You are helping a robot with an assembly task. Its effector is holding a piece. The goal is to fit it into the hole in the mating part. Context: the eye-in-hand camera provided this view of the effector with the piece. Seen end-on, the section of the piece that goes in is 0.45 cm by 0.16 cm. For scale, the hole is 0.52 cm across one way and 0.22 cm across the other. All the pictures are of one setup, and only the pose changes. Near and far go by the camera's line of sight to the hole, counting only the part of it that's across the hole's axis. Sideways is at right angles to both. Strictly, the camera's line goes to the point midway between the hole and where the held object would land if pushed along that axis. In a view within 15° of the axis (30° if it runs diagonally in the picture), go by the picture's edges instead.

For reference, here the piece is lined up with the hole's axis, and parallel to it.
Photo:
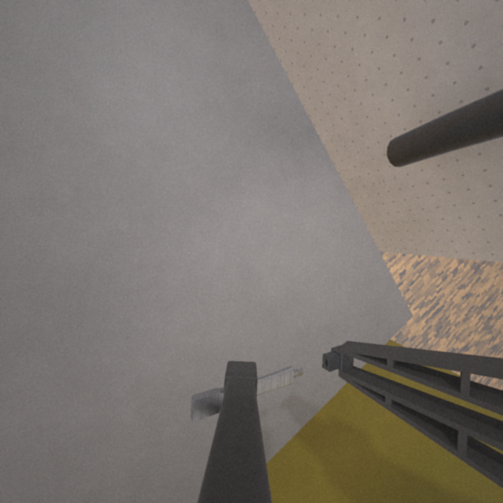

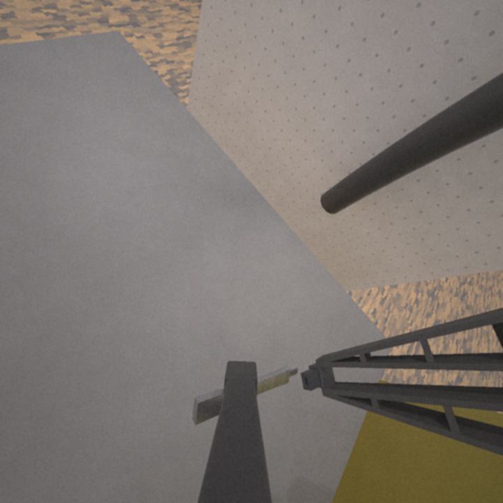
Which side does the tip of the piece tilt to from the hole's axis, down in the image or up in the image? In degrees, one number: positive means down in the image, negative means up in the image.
0
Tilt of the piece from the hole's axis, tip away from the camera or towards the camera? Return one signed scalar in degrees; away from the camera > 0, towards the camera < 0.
0
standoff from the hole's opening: 2.3 mm

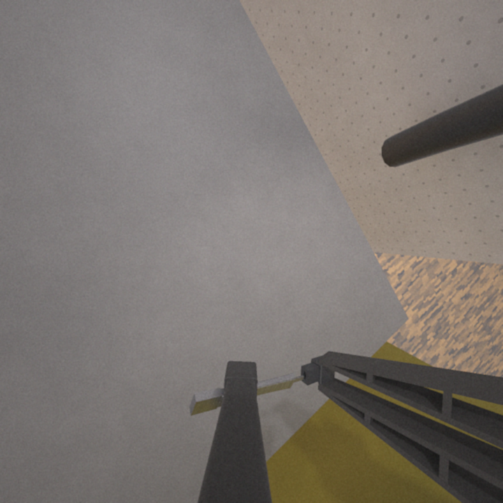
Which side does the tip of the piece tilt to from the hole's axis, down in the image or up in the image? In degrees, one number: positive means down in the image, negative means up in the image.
4
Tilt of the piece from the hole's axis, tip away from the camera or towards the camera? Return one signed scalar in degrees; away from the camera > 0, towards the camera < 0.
3
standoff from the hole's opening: 3.1 mm

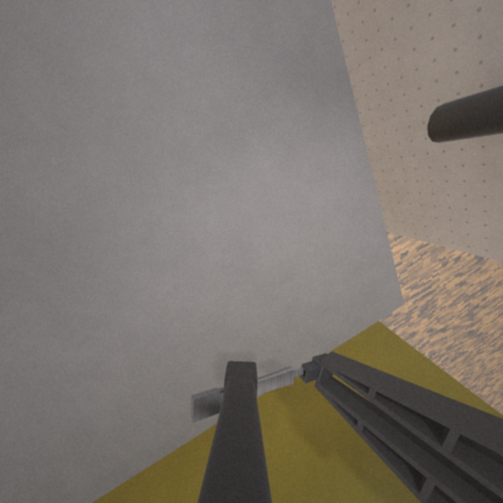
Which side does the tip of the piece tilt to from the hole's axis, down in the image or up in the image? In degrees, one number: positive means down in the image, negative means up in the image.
-1
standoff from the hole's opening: 2.0 mm

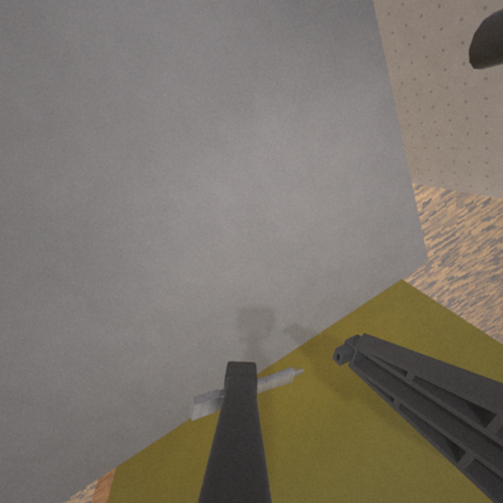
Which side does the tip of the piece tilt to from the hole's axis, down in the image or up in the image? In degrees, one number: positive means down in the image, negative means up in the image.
5
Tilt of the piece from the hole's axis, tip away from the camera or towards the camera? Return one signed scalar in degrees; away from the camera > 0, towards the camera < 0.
9
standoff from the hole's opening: 23.5 mm

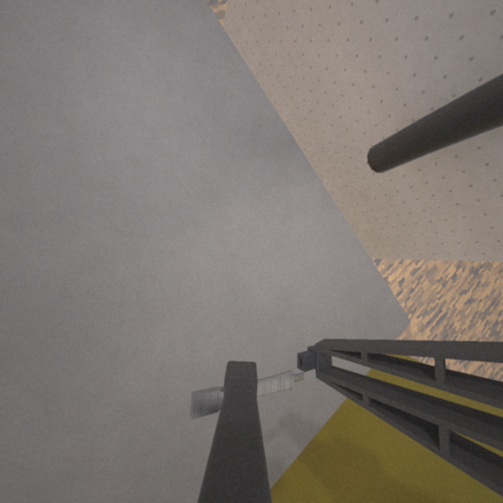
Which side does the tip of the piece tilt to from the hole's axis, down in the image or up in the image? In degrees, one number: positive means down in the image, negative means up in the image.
3
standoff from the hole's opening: 0.3 mm

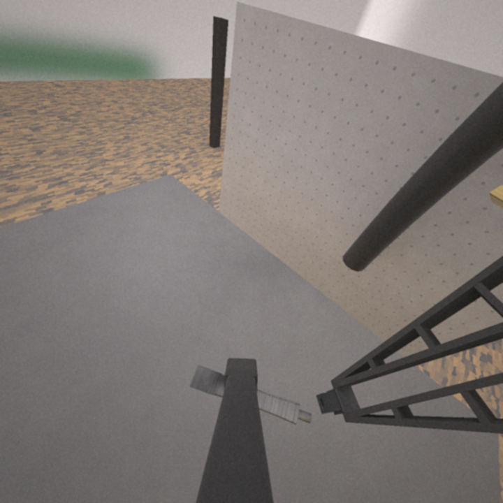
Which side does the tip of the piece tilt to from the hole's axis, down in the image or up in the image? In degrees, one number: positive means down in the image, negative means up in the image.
21
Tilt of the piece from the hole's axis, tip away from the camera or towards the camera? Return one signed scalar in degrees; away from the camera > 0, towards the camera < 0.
-1
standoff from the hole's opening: 11.2 mm

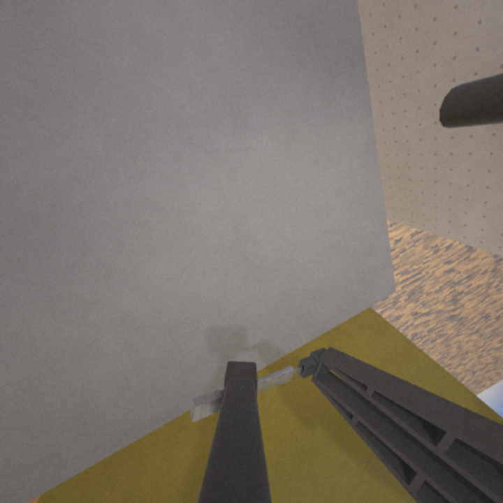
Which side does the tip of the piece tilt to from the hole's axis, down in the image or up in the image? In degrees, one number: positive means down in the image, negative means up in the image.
0
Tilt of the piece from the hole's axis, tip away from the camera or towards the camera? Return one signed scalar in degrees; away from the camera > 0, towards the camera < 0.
0
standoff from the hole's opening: 0.8 mm
